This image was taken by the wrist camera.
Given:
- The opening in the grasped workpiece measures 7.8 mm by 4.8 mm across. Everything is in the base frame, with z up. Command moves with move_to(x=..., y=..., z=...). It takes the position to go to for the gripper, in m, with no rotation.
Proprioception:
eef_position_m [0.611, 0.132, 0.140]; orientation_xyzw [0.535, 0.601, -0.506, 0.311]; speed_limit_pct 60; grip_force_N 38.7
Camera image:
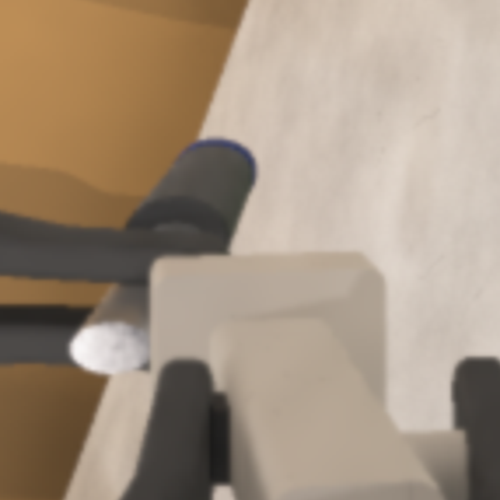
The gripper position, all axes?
[0.611, 0.132, 0.140]
